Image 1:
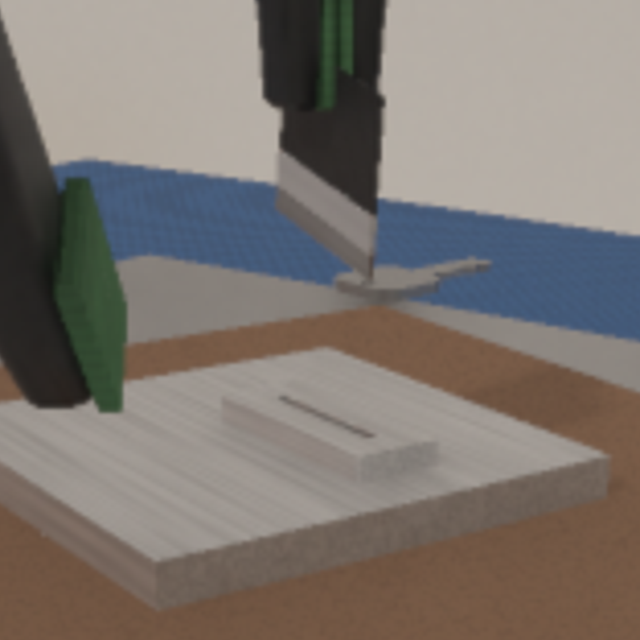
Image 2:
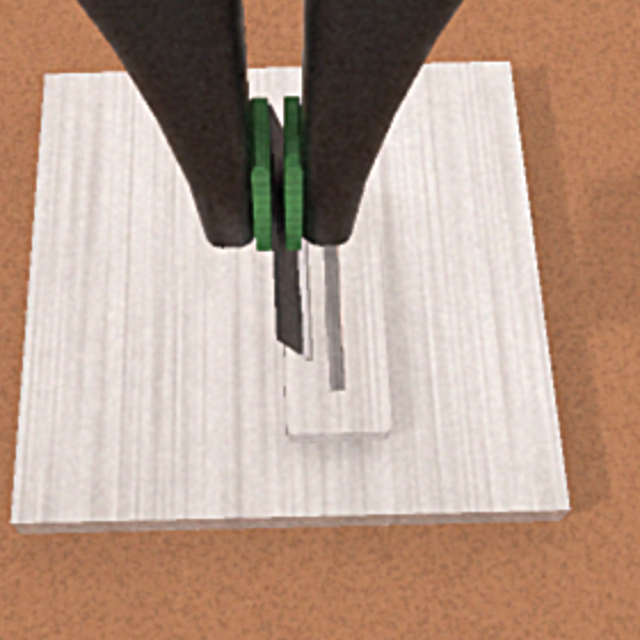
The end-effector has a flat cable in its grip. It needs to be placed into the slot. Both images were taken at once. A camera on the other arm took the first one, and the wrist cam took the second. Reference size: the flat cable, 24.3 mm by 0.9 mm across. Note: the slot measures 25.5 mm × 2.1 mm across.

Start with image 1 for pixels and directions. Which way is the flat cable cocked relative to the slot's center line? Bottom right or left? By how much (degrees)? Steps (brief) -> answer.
Bottom at [322, 242]
20 mm back along its center line: [329, 117]
If it were straight, that would be at [324, 105]
The difference has a component of 6.0 px right
At about 7.07 px/mm, that's 6.0 / 7.07 = 0.8 mm
Its tail end leans asin(0.8 / 20) = 2° that way, so its bottom points left
Final answer: left, 2°
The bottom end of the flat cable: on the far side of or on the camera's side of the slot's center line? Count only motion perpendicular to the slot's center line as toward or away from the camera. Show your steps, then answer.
Image 1: bottom at [322, 242], slot at [324, 415]
Image 2: bottom at [305, 262], slot at [333, 307]
Let g be the gap along the axis, d the offset away from image 1's camera, and s the offset to the right in image 1
s ≈ -0.5 mm
In image 1 it looks 24.9 mm out along the axis: 0.96 g + 0.29 d = 24.9
In image 2 it looks 5.2 mm out along the axis: 0.39 g + 0.82 d - 0.43 s = 5.2
Solving: g = 28.1 mm, d = -7.3 mm
Final answer: camera's side
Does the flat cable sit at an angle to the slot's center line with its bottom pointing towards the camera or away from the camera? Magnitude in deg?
away, 17°
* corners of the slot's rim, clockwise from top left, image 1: [273, 396], [285, 394], [379, 435], [367, 437]
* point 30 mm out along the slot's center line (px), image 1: [326, 221]
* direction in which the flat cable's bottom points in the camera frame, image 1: [-0.07, 0.84, 0.55]
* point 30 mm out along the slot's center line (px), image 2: [340, 213]
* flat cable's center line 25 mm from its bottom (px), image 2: [278, 225]
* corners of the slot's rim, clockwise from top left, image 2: [322, 230], [336, 230], [344, 389], [329, 389]
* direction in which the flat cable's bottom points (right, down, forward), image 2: [0.15, 0.18, 0.97]
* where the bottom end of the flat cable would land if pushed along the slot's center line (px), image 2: [303, 345]
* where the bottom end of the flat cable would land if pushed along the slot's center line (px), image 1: [321, 429]
